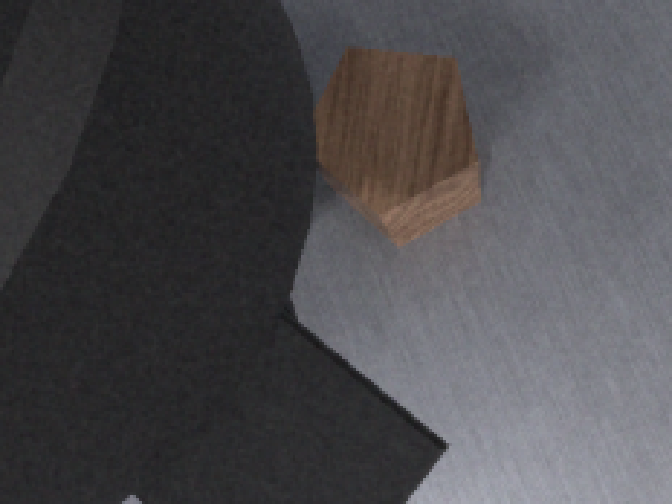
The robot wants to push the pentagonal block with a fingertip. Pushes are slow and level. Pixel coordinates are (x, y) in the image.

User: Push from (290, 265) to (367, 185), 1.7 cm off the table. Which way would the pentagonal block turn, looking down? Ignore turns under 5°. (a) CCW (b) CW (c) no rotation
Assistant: c
